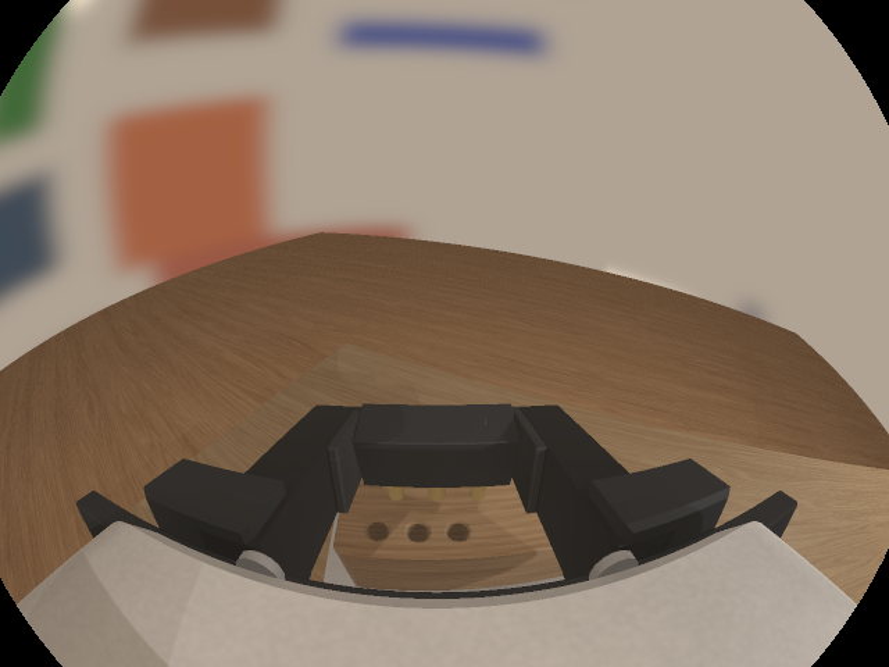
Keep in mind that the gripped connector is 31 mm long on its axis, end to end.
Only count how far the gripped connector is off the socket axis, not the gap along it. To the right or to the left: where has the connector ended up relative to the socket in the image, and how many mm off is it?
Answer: To the right, 5.2 mm
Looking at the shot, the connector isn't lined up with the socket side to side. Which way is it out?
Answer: Right
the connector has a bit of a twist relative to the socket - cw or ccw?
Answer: cw
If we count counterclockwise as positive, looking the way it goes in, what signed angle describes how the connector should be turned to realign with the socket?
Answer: 2°
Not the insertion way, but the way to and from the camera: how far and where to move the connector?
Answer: 9.0 mm closer to the camera
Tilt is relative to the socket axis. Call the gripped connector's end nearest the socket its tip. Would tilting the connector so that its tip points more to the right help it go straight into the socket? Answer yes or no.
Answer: no
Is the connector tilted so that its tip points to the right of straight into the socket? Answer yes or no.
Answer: yes
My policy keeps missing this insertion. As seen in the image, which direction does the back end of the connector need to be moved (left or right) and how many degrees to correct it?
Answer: Right, 2 degrees
